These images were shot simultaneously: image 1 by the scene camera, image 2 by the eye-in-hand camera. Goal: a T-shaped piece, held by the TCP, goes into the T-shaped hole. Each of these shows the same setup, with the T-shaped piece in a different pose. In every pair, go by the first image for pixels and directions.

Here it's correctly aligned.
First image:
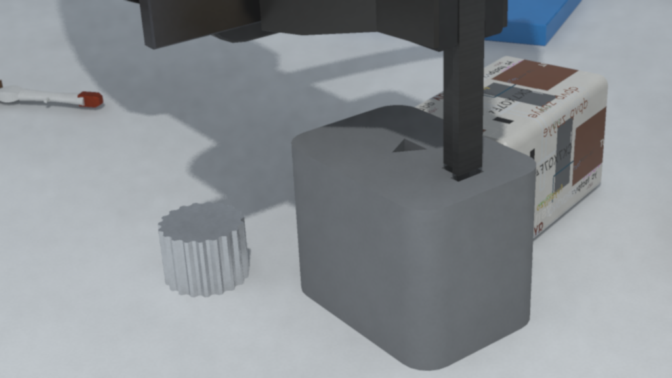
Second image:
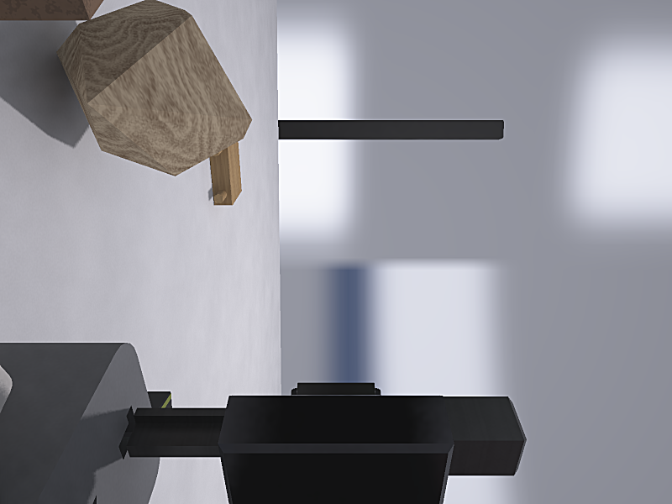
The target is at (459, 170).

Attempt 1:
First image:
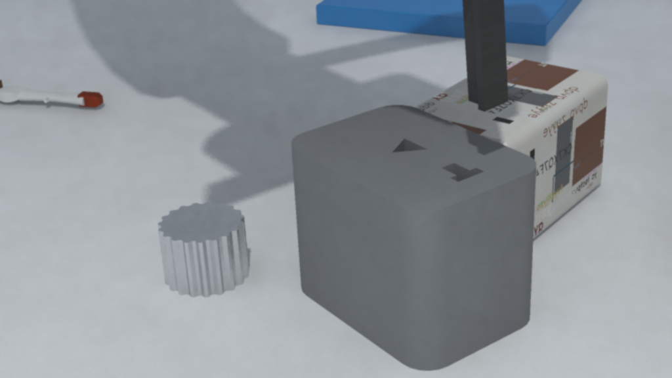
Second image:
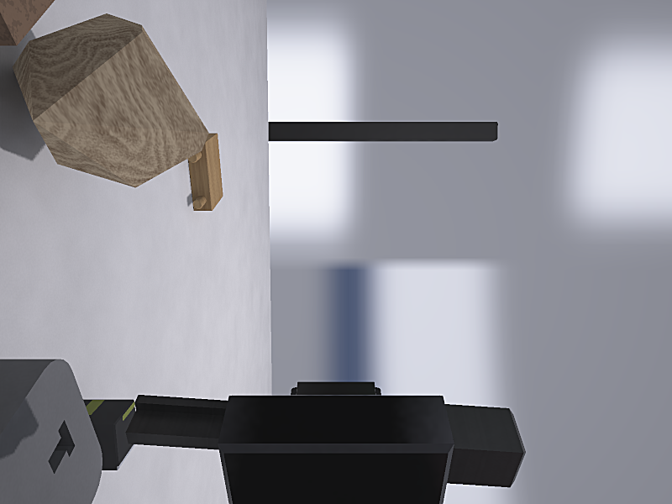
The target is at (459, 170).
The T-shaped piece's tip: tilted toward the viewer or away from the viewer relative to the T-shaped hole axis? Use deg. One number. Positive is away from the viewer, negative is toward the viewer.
+1
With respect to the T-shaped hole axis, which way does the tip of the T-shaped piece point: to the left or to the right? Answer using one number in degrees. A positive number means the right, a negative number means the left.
+4
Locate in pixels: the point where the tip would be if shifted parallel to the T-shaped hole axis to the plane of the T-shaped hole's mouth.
(483, 164)
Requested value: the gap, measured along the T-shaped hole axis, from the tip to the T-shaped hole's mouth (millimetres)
18.6 mm

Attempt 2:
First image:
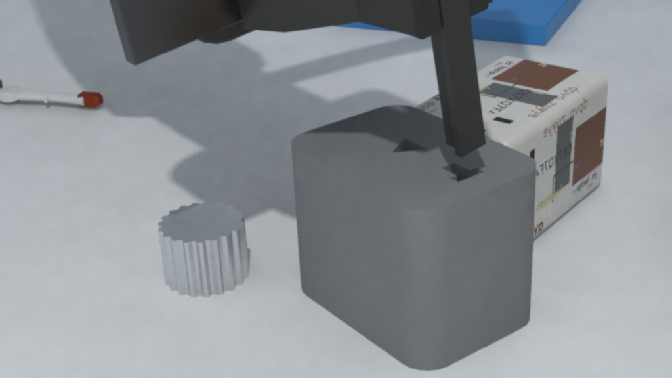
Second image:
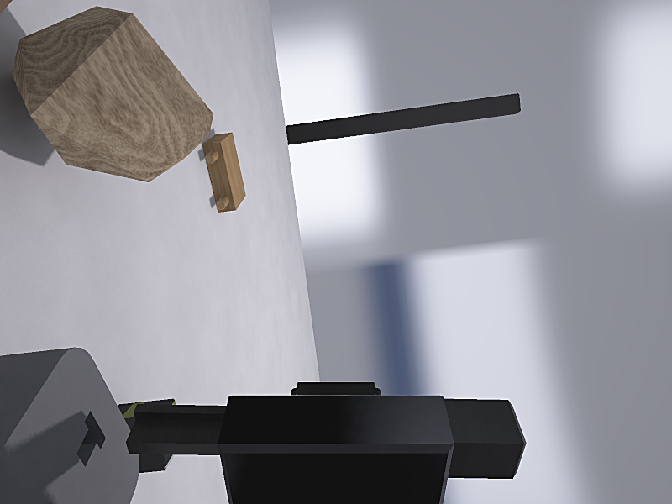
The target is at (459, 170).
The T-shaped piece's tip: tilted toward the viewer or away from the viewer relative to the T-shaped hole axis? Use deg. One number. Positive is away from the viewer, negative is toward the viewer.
+6
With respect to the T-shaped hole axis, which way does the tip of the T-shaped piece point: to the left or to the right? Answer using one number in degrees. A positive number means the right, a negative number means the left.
+7
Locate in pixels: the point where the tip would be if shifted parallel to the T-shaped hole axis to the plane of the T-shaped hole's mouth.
(462, 175)
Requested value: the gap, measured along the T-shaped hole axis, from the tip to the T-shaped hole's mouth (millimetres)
9.0 mm

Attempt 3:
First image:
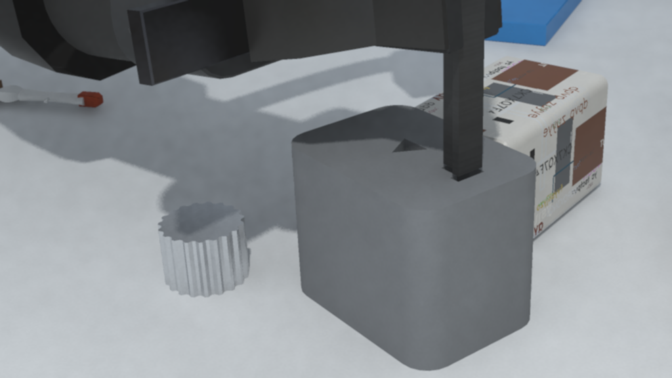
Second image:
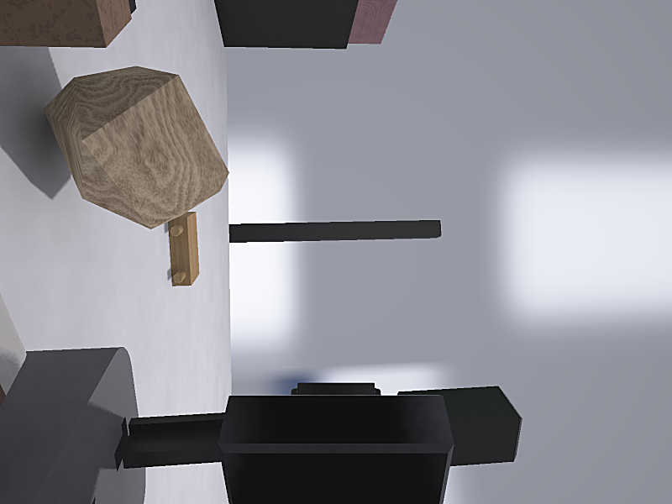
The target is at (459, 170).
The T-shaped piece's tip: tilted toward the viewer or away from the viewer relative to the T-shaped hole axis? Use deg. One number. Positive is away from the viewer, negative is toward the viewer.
0
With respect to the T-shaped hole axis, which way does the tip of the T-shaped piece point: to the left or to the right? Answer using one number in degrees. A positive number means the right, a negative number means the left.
0
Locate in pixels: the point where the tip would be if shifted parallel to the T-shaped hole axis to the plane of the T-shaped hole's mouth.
(459, 171)
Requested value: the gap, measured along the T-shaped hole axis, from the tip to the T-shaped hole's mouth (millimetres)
1.3 mm

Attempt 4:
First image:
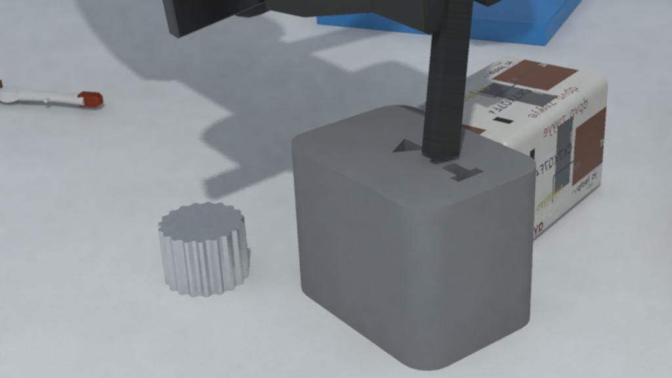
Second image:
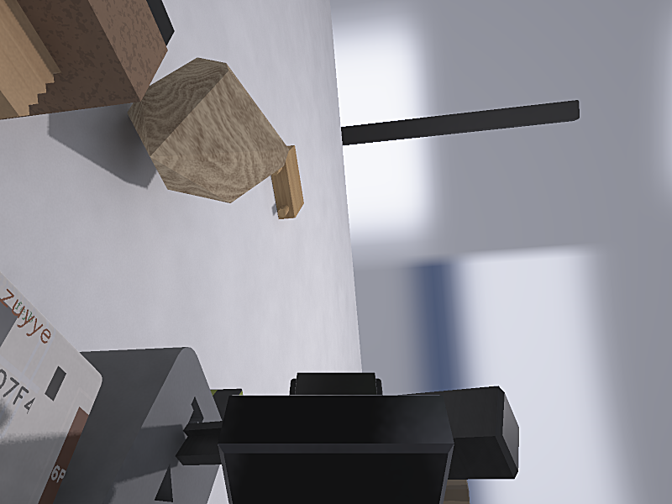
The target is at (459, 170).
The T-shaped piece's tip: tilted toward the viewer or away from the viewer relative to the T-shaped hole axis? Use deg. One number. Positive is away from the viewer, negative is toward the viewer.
-21
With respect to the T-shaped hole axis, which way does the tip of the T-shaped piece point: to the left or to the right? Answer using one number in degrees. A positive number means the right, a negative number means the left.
-5
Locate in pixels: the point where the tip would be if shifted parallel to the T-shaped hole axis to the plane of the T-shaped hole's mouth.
(436, 159)
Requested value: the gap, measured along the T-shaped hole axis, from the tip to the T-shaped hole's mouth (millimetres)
1.7 mm
